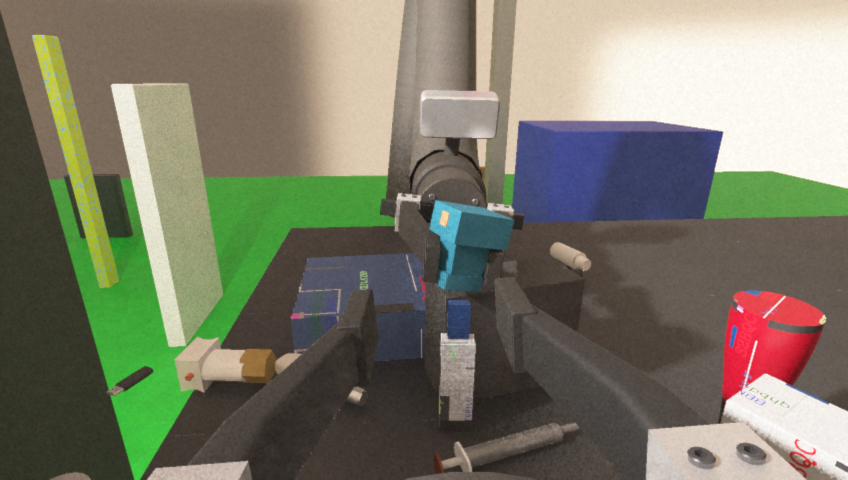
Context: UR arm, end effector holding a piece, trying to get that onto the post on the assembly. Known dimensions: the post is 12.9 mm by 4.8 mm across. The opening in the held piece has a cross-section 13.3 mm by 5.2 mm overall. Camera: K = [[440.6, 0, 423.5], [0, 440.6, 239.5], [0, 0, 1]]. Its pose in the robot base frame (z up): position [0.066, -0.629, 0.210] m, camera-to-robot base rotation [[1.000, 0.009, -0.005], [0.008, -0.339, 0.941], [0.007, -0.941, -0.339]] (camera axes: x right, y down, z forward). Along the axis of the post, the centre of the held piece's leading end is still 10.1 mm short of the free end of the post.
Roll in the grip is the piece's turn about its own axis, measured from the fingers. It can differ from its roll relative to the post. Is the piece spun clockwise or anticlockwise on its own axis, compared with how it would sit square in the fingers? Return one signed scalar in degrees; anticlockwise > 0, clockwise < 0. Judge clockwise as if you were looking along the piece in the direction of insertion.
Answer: 23.5

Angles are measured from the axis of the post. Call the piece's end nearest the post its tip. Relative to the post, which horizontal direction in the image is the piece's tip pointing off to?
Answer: Left

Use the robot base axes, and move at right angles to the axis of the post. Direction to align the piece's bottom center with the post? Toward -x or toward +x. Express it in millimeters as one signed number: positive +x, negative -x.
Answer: 2

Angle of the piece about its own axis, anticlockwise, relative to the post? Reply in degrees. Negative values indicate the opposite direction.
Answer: 23.5

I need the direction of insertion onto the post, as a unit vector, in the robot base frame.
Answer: [0.00, 0.00, -1.00]

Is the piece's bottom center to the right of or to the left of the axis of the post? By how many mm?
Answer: Left, 2 mm

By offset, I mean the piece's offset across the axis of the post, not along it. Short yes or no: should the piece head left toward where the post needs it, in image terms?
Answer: No

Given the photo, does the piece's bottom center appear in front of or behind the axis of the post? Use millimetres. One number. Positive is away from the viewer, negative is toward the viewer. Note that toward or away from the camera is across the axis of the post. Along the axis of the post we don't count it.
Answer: -1

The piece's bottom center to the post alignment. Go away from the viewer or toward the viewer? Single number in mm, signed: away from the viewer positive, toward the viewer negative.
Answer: 1

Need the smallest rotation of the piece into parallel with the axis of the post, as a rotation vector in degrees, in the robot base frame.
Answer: [8, -12, 0]

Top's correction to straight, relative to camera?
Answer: 9.1° toward the camera.

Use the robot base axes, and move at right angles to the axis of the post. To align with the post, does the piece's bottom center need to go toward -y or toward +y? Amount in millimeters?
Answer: +y, 1 mm
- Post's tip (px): x=459, y=301
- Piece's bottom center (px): x=455, y=286
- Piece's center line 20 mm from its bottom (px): x=463, y=252
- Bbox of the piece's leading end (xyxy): [431, 279, 481, 292]
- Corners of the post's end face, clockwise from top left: x=450, y=299, x=468, y=300, x=468, y=302, x=450, y=301
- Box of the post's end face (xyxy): [450, 299, 468, 302]
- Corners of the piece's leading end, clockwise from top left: x=431, y=279, x=467, y=282, x=481, y=292, x=443, y=290
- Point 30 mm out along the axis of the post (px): x=461, y=252
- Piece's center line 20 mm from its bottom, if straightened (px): x=457, y=253
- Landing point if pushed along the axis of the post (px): x=455, y=301
